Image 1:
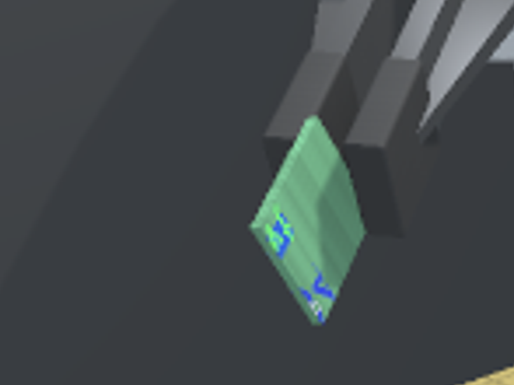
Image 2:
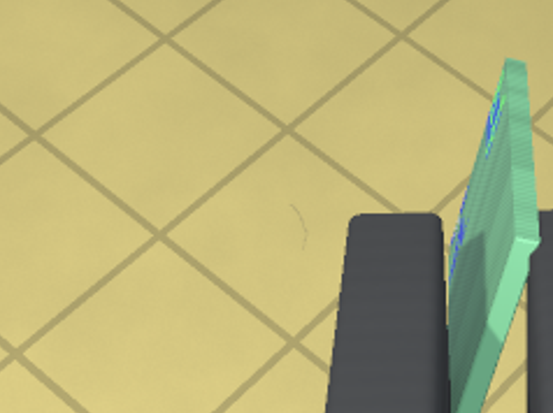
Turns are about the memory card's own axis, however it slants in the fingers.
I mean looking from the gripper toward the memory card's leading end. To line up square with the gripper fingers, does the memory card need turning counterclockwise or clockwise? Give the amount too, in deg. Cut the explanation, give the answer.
counterclockwise, 16 deg
